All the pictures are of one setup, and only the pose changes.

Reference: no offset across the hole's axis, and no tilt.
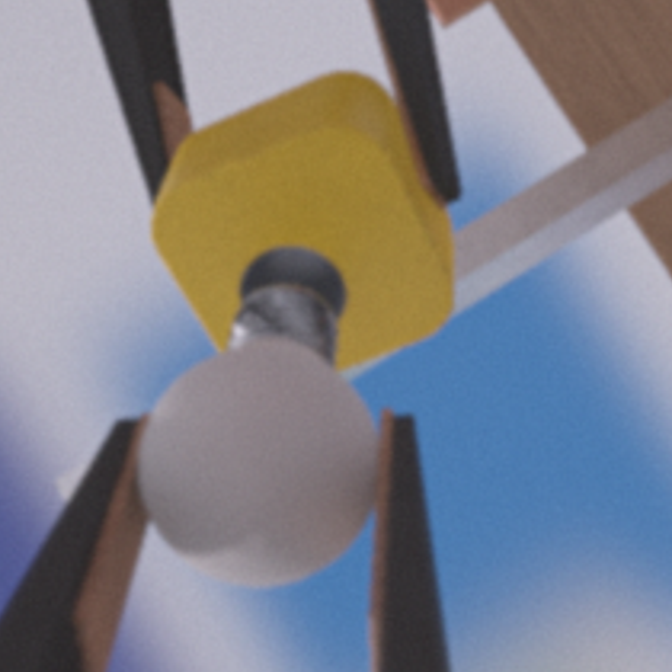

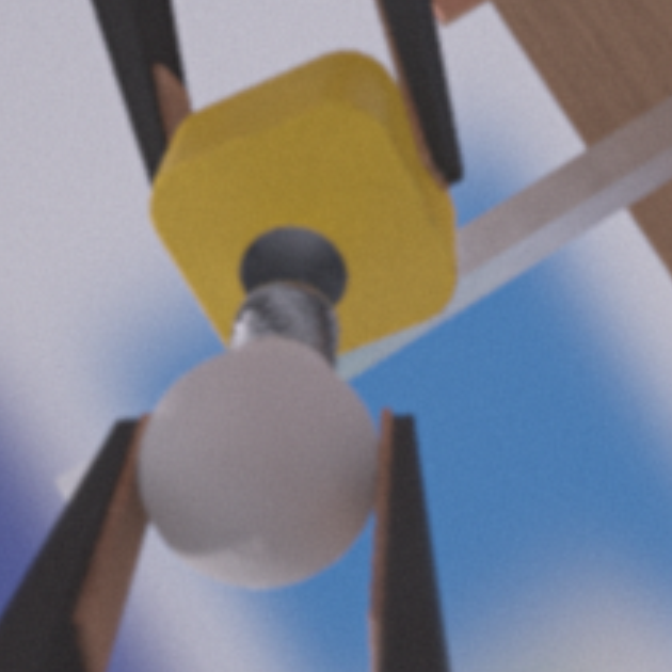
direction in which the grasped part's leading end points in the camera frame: [0.00, -0.54, 0.84]

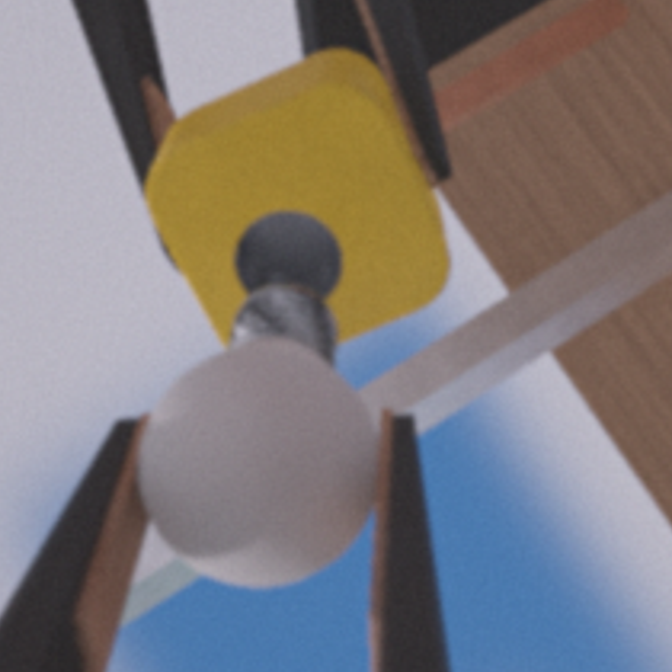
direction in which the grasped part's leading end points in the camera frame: [-0.01, -0.53, 0.85]

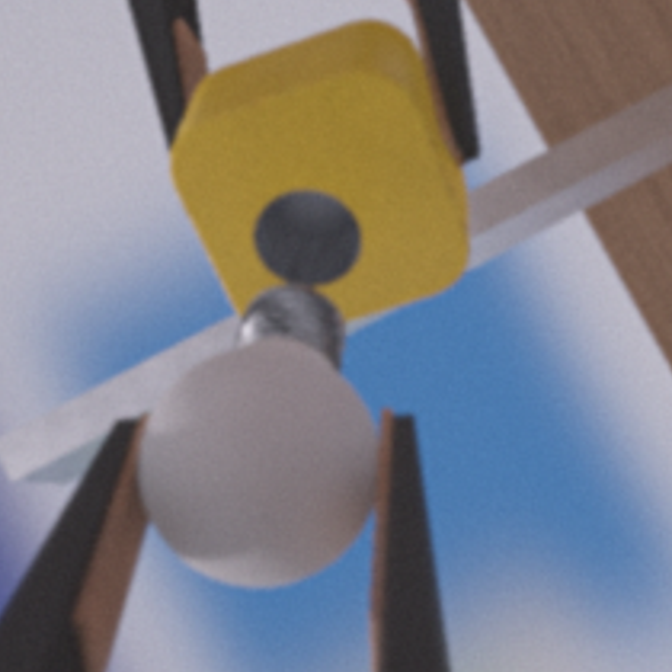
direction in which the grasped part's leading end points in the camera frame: [0.02, -0.53, 0.85]

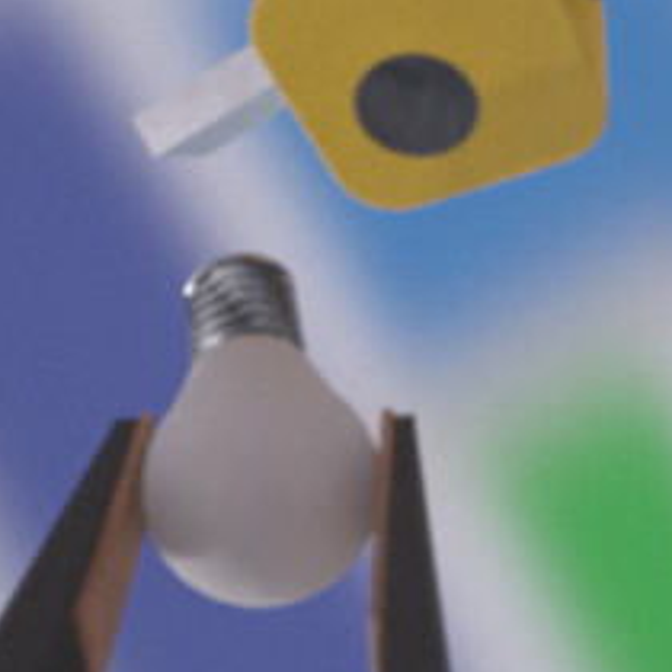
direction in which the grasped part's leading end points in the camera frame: [-0.18, -0.77, 0.61]
